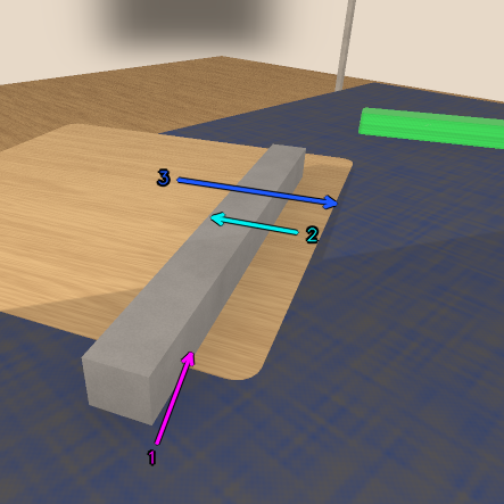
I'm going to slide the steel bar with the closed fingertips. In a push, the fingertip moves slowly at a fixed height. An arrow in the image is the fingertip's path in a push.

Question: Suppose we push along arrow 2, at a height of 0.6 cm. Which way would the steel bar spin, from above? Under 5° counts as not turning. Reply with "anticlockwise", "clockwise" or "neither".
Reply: anticlockwise
